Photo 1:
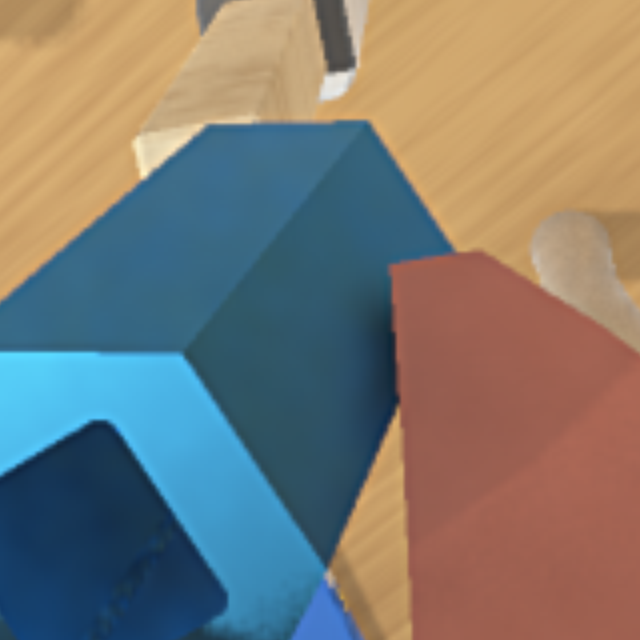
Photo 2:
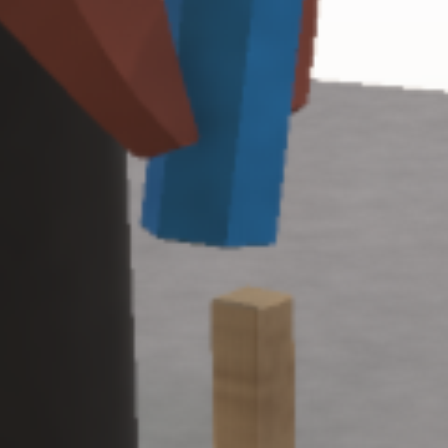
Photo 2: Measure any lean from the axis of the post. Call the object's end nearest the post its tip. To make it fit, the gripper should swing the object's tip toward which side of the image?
Right

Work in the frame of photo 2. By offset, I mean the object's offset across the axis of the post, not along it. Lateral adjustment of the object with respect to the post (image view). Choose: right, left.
Right

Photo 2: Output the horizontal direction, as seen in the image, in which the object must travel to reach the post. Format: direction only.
right

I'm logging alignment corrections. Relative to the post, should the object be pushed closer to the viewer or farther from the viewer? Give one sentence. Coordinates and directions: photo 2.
It should be pushed farther from the viewer.

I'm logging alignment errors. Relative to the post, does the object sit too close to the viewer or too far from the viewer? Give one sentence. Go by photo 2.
It sits too close to the viewer.

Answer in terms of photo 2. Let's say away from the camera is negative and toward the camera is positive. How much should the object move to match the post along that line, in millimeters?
-3.7 mm

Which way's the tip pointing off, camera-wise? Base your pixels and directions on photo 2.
Toward the camera.

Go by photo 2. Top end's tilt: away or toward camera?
away
